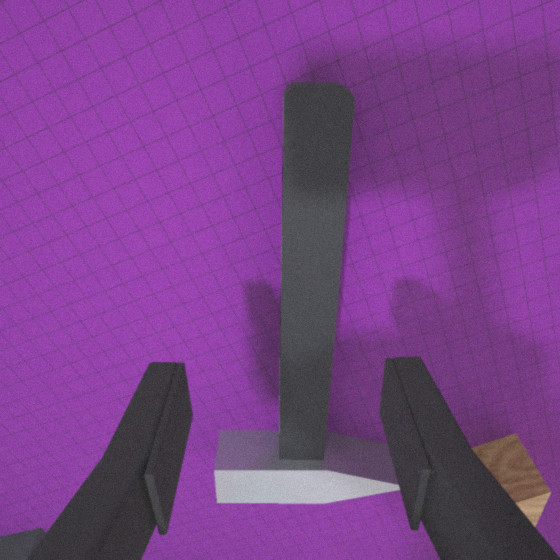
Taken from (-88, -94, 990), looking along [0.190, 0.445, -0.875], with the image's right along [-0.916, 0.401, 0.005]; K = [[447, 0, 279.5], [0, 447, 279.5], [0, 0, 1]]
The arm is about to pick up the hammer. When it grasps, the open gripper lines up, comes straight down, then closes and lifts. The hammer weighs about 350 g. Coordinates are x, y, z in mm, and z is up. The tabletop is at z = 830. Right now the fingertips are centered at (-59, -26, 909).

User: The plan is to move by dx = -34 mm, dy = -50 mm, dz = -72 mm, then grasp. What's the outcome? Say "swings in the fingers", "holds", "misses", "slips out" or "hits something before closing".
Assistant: swings in the fingers

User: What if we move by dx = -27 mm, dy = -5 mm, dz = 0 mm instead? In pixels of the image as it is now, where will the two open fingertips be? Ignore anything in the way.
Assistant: (283, 335) and (490, 331)

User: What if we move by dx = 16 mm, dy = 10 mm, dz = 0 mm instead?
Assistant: (152, 436) and (332, 433)

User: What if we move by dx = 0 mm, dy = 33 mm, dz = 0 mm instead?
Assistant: (249, 473) and (418, 470)

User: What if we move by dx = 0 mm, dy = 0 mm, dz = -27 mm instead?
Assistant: (205, 324) and (362, 321)
